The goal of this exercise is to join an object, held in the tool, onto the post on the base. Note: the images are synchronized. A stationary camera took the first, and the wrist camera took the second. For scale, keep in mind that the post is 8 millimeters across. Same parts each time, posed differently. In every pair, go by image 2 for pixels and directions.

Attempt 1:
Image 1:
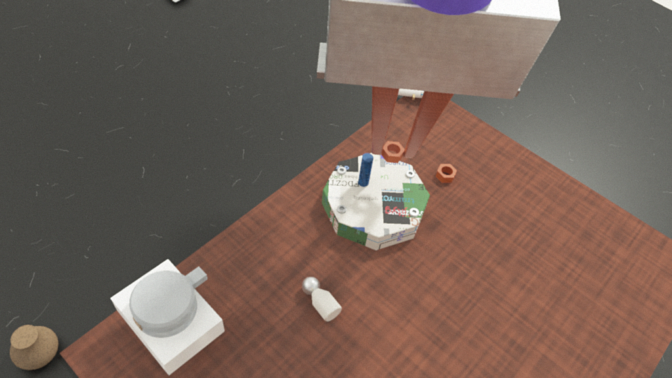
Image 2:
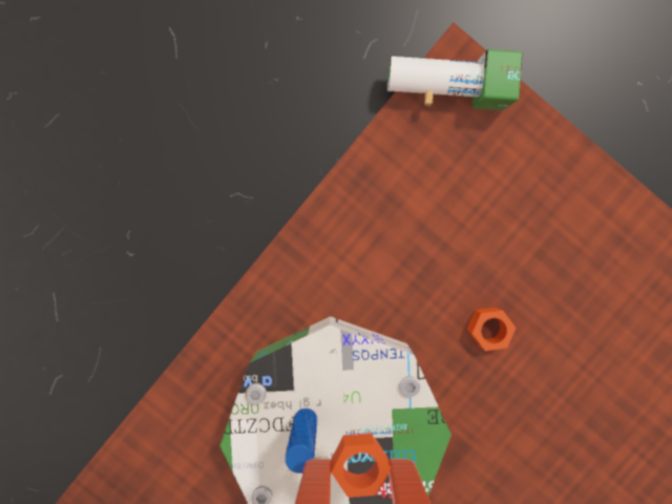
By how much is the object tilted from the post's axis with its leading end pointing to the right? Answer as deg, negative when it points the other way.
-3

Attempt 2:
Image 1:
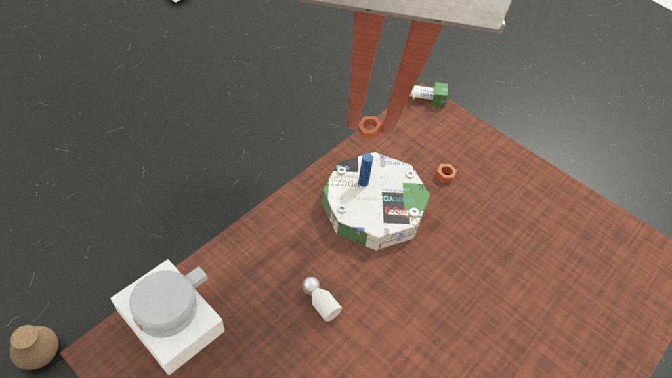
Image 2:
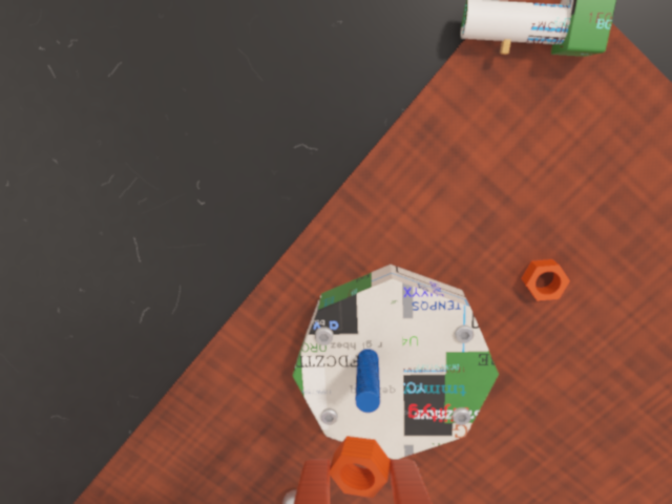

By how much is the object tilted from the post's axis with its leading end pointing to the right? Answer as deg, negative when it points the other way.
10
